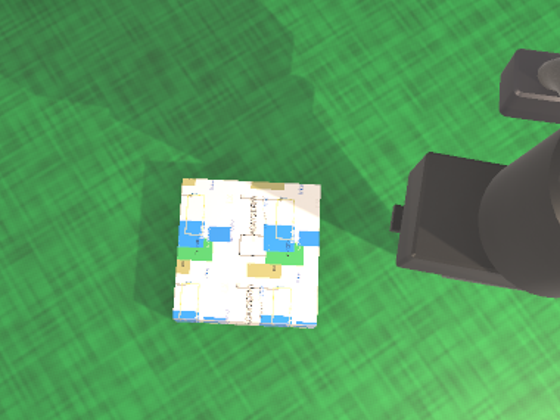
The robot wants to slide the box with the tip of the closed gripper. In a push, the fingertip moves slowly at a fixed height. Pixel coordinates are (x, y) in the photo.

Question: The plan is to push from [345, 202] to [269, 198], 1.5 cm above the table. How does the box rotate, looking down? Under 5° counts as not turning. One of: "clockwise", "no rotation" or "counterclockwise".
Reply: counterclockwise
